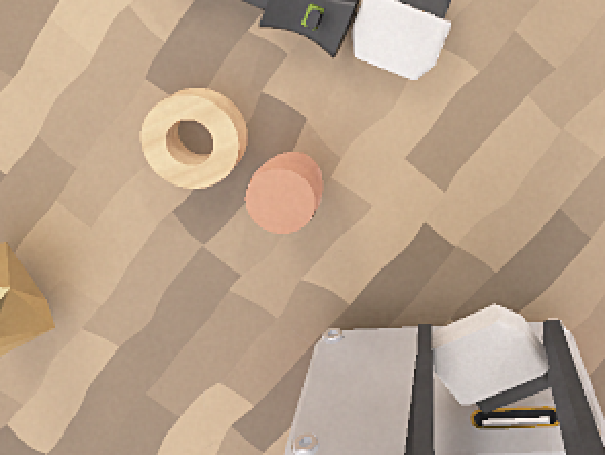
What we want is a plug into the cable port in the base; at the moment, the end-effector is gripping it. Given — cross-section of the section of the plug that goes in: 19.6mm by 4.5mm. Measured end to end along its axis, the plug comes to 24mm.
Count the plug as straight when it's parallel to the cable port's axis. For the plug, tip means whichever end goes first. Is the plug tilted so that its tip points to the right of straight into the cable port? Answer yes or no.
yes

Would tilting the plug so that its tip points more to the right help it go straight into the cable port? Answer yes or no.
no

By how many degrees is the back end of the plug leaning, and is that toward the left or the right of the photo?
28°, toward the left.

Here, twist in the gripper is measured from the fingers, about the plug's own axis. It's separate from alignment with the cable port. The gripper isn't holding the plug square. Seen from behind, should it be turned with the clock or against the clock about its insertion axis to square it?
It should be turned against the clock.

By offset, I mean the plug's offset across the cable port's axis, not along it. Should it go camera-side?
Yes.

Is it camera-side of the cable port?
No.

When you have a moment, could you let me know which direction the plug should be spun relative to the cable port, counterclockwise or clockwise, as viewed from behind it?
Counterclockwise

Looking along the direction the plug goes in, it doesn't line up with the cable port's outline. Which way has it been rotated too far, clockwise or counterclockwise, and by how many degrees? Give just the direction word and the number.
clockwise 6

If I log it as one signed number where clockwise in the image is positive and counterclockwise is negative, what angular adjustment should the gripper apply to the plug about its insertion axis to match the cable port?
-6°

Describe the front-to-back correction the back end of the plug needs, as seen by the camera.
Leaning away from the camera
